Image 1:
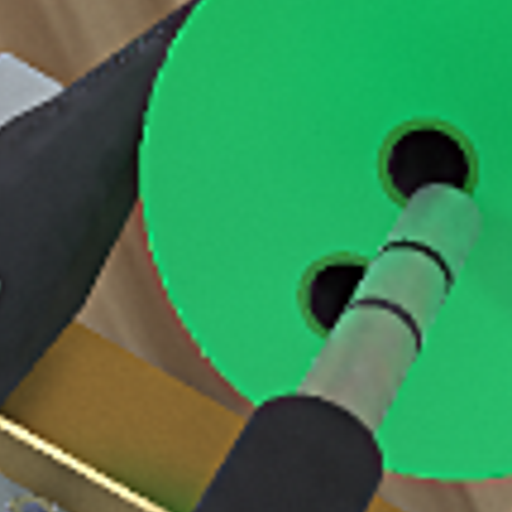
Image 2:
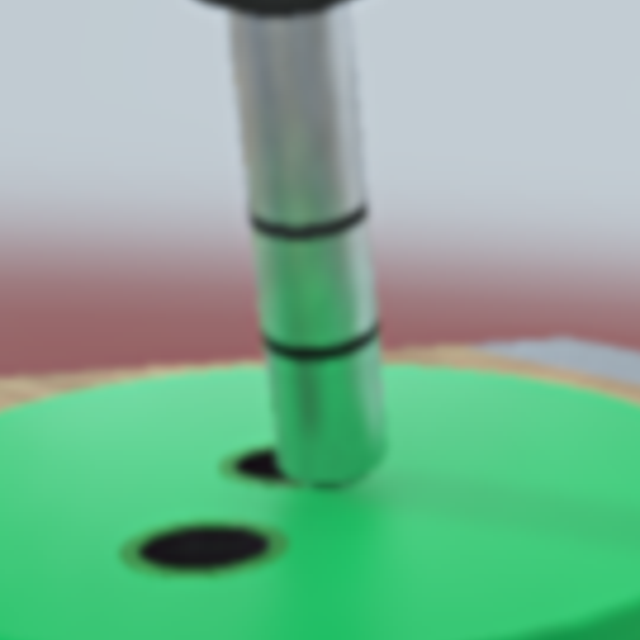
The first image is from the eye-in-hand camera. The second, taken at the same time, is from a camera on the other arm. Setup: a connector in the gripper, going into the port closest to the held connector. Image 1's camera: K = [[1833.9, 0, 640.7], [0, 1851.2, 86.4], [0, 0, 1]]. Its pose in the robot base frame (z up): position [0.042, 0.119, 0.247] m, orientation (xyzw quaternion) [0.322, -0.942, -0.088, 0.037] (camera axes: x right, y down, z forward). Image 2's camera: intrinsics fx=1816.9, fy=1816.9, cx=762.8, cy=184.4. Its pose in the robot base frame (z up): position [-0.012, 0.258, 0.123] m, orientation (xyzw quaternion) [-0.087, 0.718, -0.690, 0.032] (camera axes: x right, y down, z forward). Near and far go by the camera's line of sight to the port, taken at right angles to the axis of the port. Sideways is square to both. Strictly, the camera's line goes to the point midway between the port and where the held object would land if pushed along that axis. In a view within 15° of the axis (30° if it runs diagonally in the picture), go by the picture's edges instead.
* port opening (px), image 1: (428, 167)
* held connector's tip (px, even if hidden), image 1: (448, 210)
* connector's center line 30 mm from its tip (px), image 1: (314, 452)
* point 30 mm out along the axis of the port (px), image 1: (347, 314)
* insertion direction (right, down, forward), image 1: [0.07, -0.28, 0.96]
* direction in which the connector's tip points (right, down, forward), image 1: [0.22, -0.49, 0.84]
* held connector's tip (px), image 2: (334, 466)
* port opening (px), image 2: (291, 464)
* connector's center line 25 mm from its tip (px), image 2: (294, 70)
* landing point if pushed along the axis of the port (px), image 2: (334, 479)
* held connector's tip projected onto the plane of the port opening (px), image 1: (449, 207)
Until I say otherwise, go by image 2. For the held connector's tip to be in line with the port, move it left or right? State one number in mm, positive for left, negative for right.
2.5
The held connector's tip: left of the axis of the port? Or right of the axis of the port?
right
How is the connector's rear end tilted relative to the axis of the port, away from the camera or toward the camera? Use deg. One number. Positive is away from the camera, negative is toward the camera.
-15
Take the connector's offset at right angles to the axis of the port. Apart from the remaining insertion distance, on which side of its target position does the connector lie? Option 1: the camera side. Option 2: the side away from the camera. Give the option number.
1
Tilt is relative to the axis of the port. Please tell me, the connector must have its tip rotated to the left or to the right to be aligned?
To the left.
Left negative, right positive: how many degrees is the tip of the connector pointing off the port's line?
5°
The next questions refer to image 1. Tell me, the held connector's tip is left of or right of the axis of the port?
right
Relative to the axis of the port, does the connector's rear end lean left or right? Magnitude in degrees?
left, 2°
